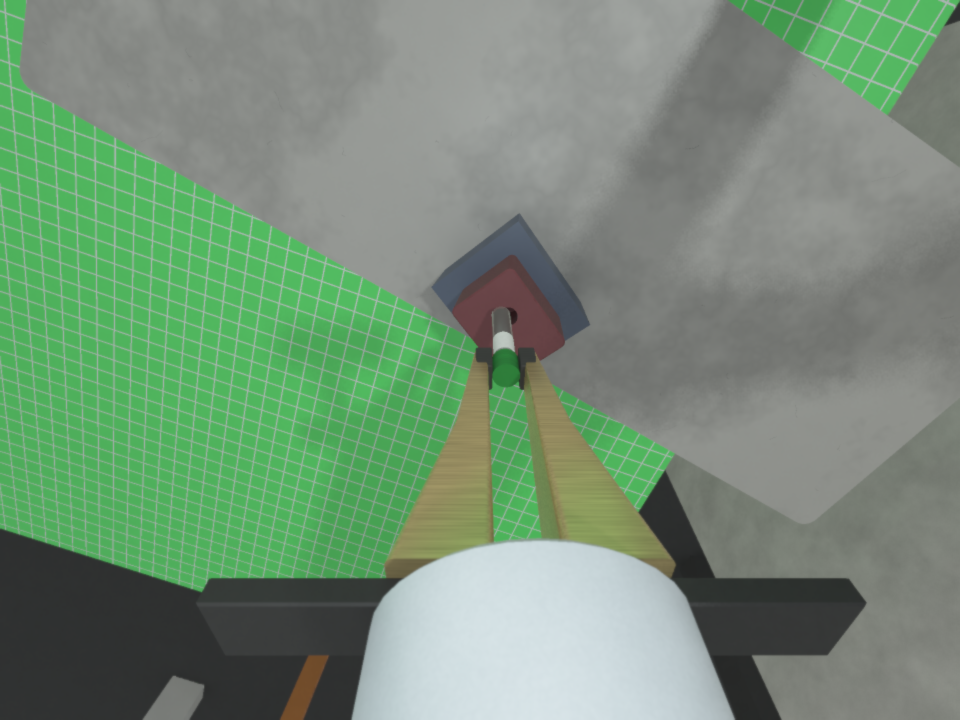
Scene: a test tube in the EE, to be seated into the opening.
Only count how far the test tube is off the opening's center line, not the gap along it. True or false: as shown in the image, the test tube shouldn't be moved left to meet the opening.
True
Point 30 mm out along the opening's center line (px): (505, 337)
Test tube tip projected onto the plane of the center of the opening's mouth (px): (501, 309)
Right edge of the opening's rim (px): (517, 317)
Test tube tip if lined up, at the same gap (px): (507, 321)
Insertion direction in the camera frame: [0.09, -0.39, 0.92]
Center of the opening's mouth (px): (508, 316)
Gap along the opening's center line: 0.0081 m
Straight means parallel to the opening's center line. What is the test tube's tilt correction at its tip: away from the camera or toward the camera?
The tip needs 8° away from the camera.
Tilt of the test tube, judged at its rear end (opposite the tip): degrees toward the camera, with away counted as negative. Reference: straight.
-8°
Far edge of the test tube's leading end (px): (499, 321)
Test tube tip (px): (500, 314)
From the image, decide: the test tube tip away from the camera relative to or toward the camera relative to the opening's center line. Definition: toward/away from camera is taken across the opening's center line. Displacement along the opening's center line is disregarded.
Toward
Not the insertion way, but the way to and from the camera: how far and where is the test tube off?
3.3 mm too close to the camera
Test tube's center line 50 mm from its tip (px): (505, 370)
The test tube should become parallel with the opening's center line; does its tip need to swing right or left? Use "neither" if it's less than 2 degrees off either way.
Right
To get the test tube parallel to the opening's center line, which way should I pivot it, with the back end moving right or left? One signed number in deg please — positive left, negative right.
+6
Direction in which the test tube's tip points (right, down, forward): [0.00, -0.52, 0.85]
